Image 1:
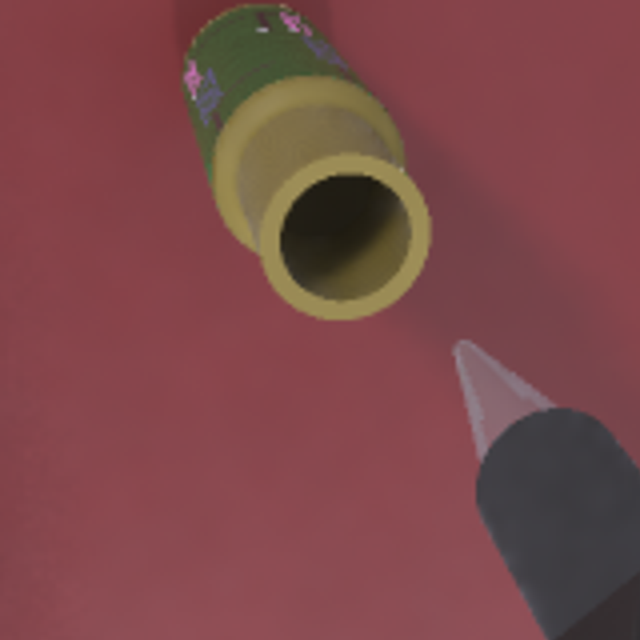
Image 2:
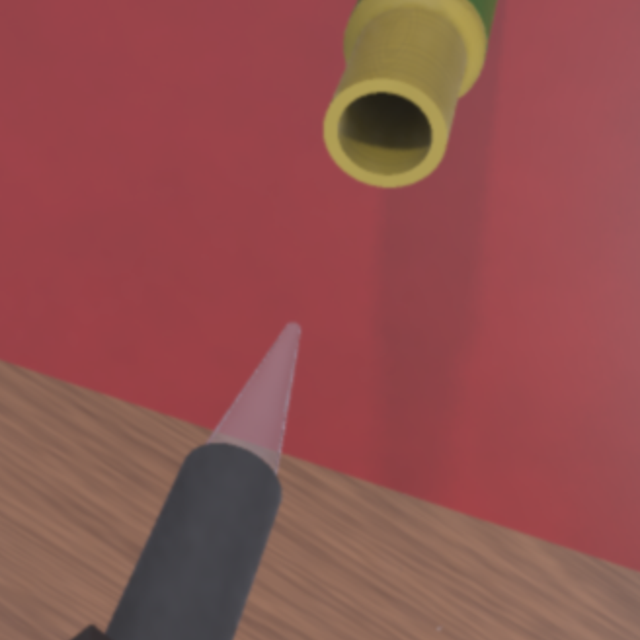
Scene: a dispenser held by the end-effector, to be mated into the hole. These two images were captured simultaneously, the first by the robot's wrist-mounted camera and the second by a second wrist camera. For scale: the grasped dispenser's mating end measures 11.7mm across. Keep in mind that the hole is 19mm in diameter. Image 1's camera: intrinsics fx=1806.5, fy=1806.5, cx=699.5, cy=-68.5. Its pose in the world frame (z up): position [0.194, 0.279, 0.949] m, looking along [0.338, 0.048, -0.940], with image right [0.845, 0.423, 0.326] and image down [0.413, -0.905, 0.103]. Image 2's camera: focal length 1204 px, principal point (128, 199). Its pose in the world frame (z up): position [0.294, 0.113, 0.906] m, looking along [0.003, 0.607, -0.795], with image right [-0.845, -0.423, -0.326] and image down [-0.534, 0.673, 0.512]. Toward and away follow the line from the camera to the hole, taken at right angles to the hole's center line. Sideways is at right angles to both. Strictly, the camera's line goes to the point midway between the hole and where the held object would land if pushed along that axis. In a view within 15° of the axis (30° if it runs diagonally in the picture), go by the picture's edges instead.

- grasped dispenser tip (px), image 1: (464, 349)
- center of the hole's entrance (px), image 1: (346, 237)
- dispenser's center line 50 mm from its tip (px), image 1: (589, 541)
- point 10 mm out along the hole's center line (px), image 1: (356, 256)
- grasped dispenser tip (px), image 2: (293, 328)
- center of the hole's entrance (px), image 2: (384, 134)
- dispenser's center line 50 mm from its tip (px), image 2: (203, 552)
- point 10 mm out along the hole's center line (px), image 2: (376, 158)
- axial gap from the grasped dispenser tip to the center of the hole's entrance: 63 mm
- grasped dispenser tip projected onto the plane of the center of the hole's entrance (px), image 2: (360, 145)
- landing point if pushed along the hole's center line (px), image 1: (377, 212)

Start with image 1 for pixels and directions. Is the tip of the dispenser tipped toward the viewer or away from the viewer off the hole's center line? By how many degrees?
toward, 1.4°

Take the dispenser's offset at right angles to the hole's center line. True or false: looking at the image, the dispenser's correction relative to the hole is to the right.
False

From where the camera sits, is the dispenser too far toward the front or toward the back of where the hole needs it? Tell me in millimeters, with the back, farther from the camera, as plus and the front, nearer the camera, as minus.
-1 mm

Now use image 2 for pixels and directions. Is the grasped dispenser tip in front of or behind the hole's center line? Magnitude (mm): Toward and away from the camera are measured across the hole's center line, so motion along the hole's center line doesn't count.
behind, 4 mm

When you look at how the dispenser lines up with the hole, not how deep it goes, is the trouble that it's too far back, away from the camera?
Yes
